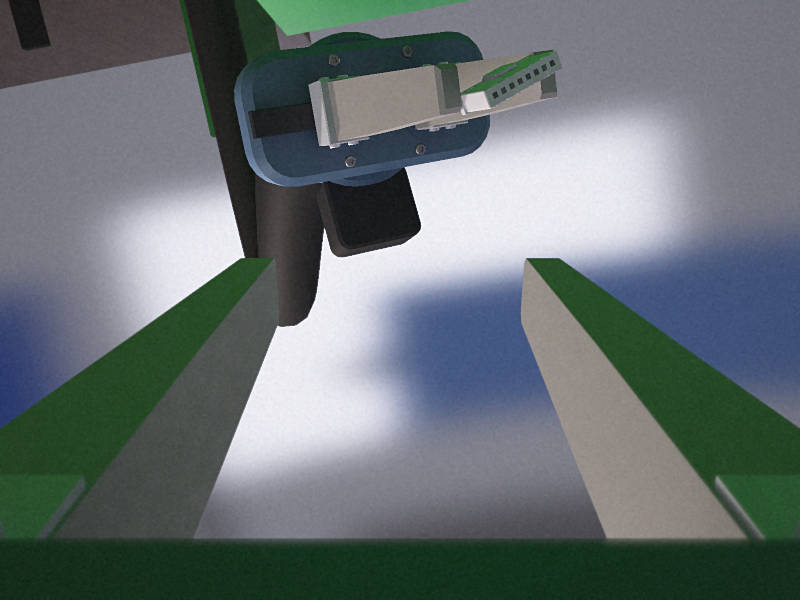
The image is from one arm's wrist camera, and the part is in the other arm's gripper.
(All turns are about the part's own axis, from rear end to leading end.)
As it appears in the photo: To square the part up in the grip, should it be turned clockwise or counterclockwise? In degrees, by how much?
17.6° clockwise
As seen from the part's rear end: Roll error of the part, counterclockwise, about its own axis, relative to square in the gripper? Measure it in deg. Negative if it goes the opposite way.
-17.6
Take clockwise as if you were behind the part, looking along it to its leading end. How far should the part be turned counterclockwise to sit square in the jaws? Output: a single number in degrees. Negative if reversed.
17.6
